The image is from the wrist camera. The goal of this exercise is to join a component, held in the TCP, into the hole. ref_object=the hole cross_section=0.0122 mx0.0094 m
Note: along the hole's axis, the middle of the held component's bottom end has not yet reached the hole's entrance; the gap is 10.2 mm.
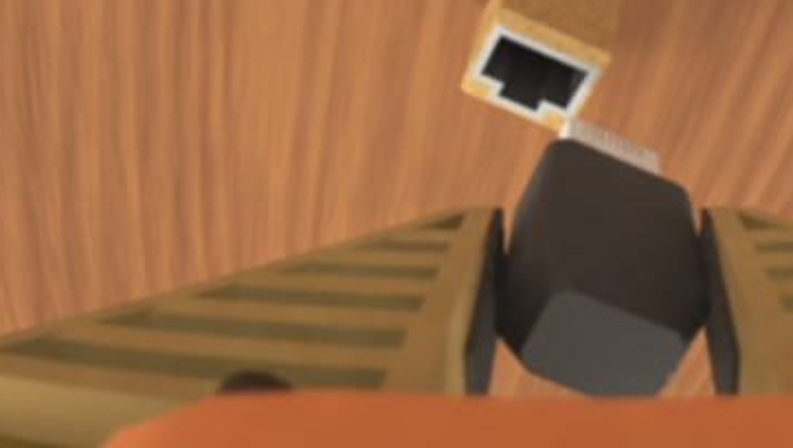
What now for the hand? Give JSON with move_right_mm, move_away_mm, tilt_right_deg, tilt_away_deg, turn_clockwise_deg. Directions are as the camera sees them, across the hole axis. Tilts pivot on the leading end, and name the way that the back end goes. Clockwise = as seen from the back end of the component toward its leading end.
{"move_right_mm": -10.1, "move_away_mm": -2.8, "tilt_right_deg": -2, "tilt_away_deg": 21, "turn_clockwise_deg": 1}
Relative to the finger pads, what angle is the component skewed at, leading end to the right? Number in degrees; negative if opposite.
0.0
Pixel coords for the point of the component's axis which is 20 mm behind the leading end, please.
(601, 228)
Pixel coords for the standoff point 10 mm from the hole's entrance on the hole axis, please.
(521, 123)
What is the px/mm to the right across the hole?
7.9
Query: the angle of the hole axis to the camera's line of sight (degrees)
38.3
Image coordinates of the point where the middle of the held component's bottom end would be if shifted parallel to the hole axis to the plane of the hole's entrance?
(609, 104)
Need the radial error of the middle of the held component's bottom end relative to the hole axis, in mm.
10.5
